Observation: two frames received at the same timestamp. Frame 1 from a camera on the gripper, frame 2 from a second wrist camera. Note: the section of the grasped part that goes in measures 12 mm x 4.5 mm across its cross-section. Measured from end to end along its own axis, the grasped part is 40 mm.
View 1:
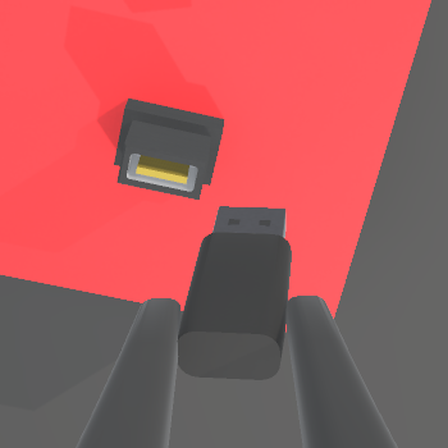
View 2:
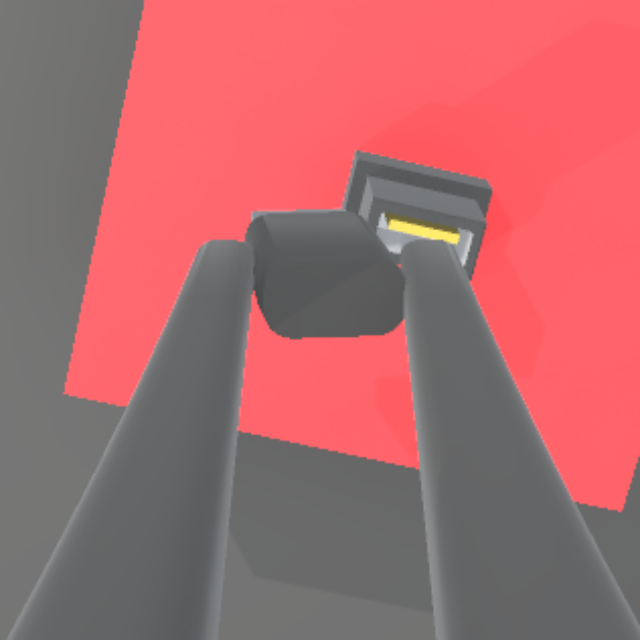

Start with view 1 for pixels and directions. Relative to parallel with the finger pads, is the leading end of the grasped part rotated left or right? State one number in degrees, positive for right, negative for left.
6
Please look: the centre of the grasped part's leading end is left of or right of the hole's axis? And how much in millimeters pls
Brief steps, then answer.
Leading end at [252, 217], hole at [162, 172]
Gap along the axis ≈ 10.0 mm
Pushed straight in, it lands at [252, 194]
Its miss has a component of 92.4 px right
Scale that way ≈ 5.37 px/mm
Offset = 92.4 / 5.37 = 17.2 mm
Answer: right, 17.2 mm
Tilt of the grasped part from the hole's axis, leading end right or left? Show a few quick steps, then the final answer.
Leading end at [252, 217]
30 mm back along its center line: [235, 315]
If it were straight, that would be at [251, 304]
The difference has a component of 14.9 px left
At about 6.71 px/mm, that's 14.9 / 6.71 = 2.2 mm
Its tail end leans asin(2.2 / 30) = 4° that way, so its leading end points right
Answer: right
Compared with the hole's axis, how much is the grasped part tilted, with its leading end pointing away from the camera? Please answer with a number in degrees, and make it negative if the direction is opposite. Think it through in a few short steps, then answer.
If it were straight, the grasped part would be seen about 25° from end-on
It's seen about 30° from end-on
Its tail end leans 30 - 25 = 5° away from the camera, so its leading end points toward the camera
Answer: -5
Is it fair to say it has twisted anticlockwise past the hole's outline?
Yes
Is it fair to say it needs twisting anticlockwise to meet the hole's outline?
No
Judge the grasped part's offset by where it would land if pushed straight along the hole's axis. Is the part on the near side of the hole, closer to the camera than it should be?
No
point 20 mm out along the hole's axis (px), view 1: [151, 219]
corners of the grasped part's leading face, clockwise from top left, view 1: [218, 205], [286, 207], [286, 229], [219, 227]
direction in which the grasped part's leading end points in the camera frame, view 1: [0.08, -0.44, 0.89]
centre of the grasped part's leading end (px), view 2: [298, 226]
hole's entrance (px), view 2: [423, 239]
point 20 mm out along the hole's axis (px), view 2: [437, 283]
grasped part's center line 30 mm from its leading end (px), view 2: [324, 278]
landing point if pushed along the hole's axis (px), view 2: [297, 207]
